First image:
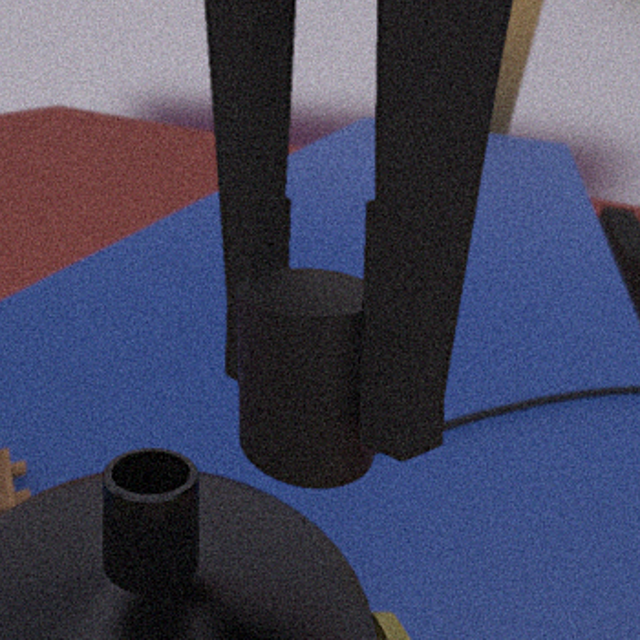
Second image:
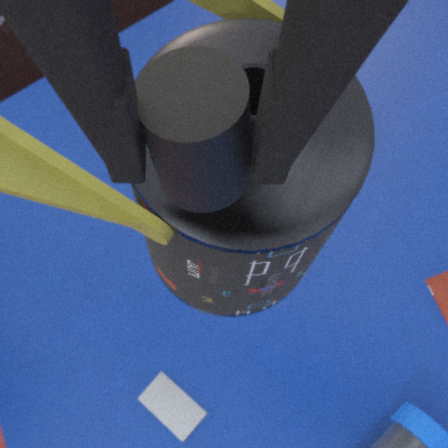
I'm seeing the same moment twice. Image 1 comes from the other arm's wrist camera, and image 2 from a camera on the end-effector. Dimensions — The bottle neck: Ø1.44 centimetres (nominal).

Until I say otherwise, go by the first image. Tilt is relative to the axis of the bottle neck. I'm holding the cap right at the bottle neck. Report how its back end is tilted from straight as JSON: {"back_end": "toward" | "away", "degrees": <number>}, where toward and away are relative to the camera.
{"back_end": "toward", "degrees": 9.1}
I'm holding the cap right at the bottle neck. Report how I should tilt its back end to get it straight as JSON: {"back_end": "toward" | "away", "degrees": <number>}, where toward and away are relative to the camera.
{"back_end": "away", "degrees": 9.1}
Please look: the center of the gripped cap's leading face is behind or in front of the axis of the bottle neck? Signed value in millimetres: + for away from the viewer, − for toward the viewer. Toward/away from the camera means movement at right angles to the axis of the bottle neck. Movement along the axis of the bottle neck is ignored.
4.6
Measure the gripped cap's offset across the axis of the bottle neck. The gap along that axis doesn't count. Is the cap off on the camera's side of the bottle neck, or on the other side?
the other side
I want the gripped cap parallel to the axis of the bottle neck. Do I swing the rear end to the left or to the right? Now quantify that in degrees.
Right, 1.3 deg
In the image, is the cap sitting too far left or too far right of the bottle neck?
Right
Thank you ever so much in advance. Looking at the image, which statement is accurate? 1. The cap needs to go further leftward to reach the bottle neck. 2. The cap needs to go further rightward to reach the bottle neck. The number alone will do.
1
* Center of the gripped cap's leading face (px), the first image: [304, 443]
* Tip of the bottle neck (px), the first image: [150, 471]
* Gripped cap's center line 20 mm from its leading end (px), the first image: [305, 319]
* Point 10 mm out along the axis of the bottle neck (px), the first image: [150, 404]
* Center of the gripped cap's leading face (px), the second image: [204, 171]
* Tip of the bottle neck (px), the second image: [254, 90]
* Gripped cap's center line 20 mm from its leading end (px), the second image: [194, 110]
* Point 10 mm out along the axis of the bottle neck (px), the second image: [259, 63]
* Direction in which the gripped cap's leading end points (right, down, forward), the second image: [0.10, 0.33, 0.94]
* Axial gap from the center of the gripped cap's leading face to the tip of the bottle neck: 3.4 mm
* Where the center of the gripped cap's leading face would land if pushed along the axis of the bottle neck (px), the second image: [204, 177]
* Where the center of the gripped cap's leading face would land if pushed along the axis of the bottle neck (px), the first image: [304, 465]
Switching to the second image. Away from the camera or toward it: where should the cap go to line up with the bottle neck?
Away from it
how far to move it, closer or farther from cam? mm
farther, 21.7 mm
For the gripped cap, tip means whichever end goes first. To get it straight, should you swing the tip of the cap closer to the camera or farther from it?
farther
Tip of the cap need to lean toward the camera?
No
